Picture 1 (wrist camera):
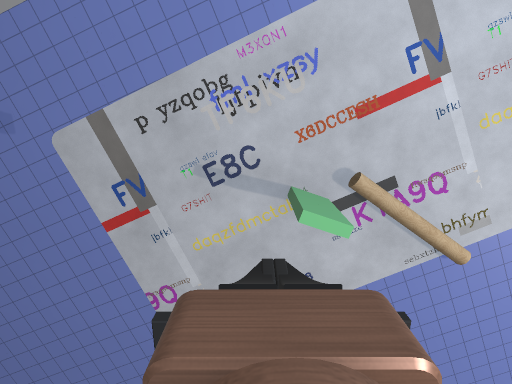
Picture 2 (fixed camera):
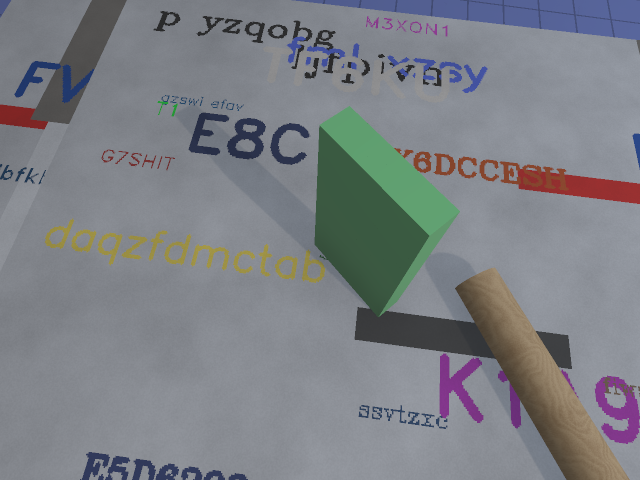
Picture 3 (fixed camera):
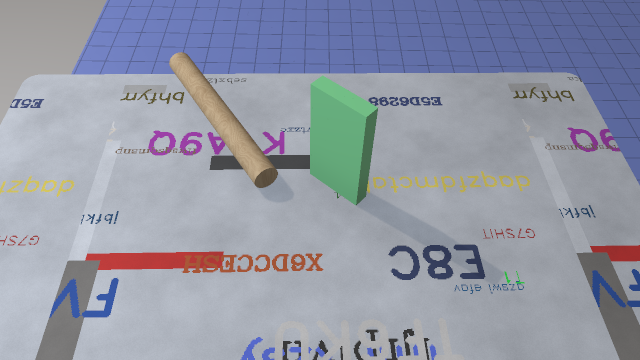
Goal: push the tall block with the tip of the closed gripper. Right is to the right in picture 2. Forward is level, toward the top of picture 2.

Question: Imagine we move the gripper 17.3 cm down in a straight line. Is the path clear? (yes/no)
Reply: no
